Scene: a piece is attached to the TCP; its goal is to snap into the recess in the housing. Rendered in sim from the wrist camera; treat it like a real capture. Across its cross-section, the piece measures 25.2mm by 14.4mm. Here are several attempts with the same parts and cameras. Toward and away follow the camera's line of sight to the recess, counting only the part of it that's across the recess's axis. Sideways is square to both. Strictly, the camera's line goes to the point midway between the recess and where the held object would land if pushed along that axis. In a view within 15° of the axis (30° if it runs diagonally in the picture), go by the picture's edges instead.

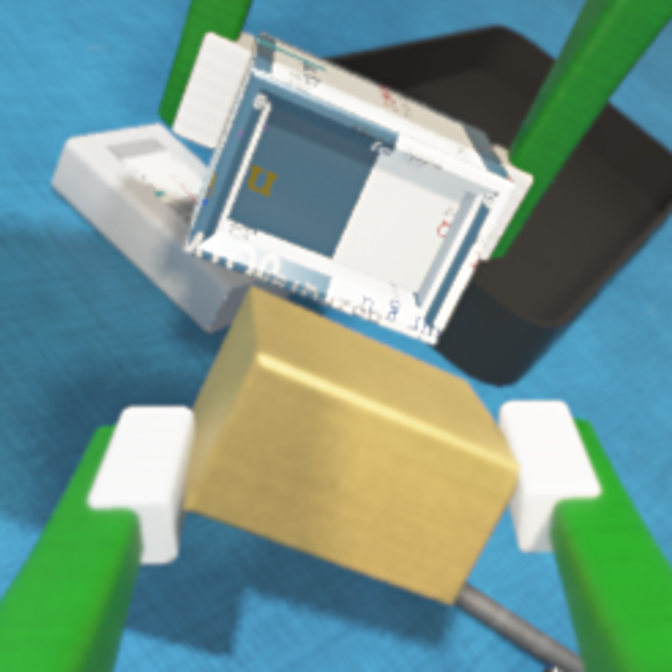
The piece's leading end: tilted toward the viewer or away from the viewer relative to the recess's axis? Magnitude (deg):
10° away
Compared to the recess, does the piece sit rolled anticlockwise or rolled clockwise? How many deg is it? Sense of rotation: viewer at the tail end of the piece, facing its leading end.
4° clockwise
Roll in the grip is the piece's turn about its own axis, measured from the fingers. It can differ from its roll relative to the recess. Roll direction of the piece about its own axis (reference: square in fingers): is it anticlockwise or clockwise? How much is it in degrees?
27° clockwise
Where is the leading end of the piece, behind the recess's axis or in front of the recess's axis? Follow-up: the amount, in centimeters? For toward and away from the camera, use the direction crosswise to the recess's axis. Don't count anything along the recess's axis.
0.86 cm behind

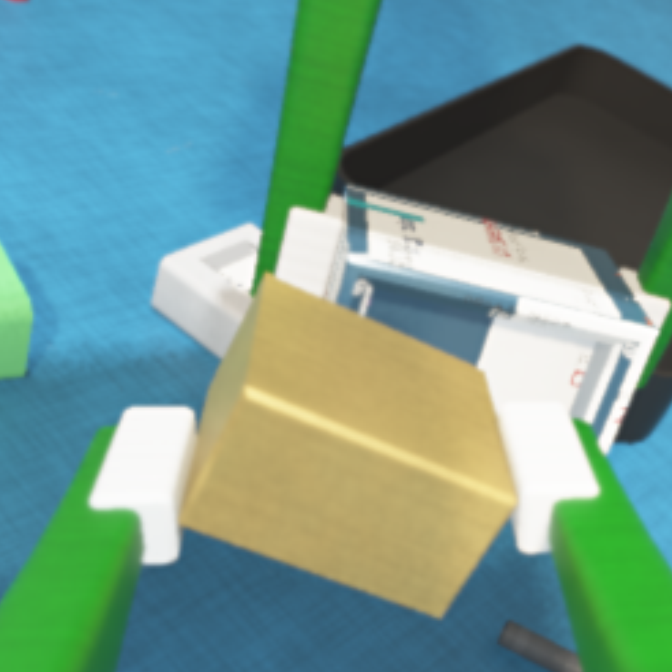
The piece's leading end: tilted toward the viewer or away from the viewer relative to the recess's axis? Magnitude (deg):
0°
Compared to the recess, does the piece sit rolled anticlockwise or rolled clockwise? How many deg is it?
12° clockwise
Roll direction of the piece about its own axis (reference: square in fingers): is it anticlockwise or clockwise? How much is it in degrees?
27° clockwise
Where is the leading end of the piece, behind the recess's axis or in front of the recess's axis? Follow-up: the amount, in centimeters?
0.65 cm in front

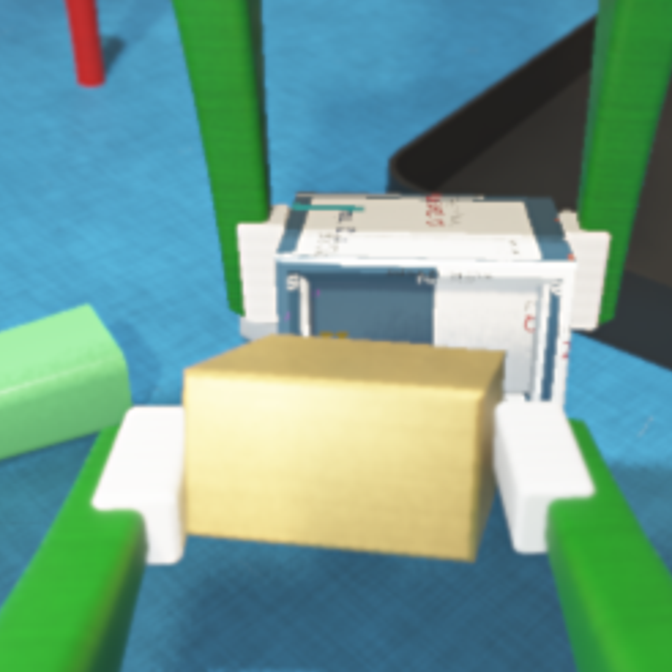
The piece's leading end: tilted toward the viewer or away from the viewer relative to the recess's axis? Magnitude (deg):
18° away
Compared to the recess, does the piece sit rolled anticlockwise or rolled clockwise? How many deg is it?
0°
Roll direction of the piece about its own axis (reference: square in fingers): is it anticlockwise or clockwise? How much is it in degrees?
3° clockwise
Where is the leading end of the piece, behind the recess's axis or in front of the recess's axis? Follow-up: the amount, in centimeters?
0.19 cm in front

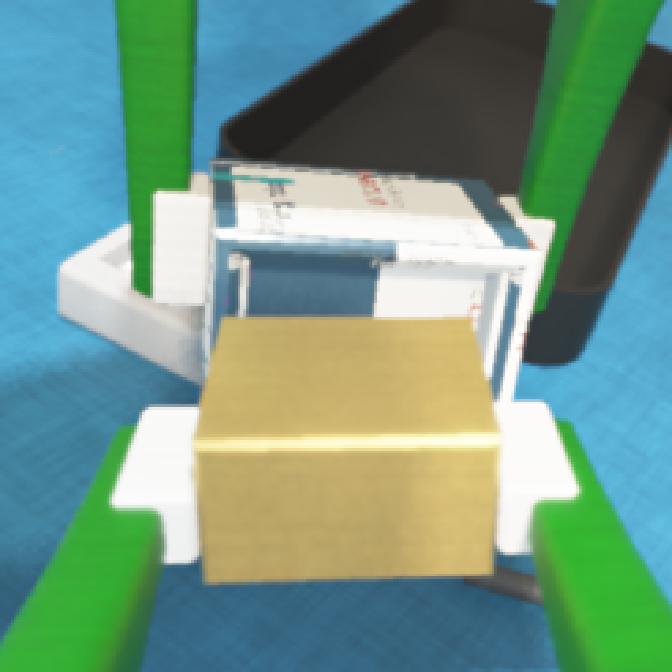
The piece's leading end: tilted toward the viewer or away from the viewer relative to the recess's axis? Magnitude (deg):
3° away
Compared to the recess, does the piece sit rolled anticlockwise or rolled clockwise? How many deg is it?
6° anticlockwise
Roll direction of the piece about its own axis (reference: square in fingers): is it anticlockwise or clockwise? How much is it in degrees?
0°
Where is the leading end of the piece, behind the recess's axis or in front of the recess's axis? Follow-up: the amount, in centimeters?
0.14 cm in front

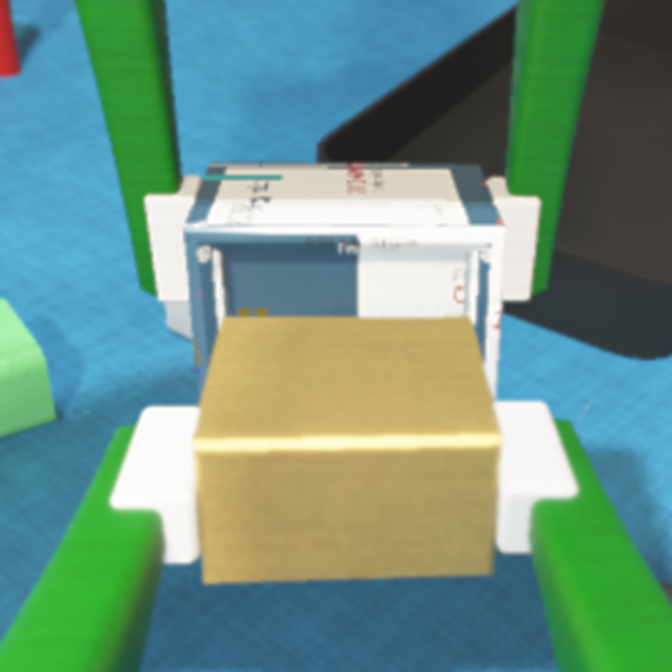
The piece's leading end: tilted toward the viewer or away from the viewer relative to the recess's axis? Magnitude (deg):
0°
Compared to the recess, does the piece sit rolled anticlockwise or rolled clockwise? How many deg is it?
0°
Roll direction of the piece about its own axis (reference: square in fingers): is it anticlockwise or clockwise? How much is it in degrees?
0°
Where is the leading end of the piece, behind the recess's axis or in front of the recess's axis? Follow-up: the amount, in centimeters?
0.00 cm

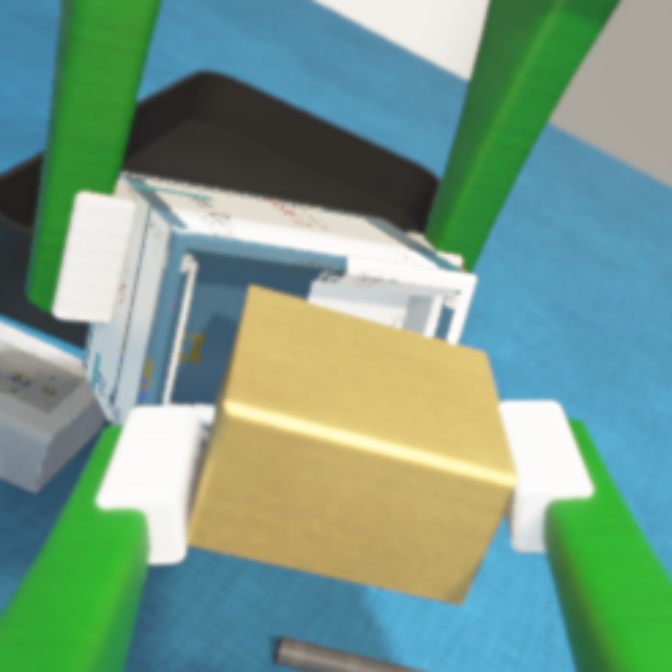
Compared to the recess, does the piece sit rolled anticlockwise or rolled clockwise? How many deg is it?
2° clockwise
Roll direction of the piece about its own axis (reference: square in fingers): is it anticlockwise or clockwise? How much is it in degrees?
18° clockwise

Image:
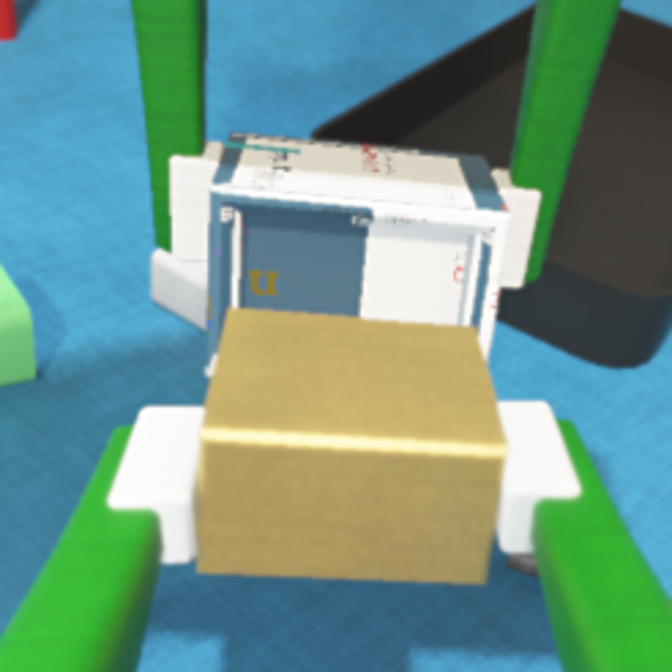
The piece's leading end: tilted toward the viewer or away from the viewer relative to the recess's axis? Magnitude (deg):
0°
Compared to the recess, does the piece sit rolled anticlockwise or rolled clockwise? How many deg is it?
0°
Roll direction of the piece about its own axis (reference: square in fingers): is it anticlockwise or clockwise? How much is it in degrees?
5° clockwise
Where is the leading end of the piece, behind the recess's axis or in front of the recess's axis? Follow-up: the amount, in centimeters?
0.04 cm behind

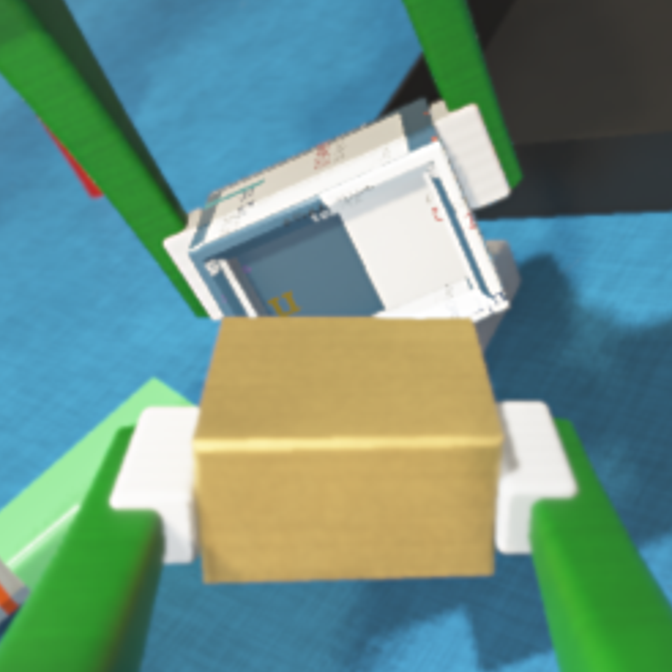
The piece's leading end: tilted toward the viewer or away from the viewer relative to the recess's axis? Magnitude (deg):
0°
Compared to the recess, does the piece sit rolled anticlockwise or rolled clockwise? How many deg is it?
25° clockwise
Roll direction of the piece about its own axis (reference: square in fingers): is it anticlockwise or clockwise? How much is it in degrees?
0°
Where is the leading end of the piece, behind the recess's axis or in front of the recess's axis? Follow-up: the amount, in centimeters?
0.14 cm in front
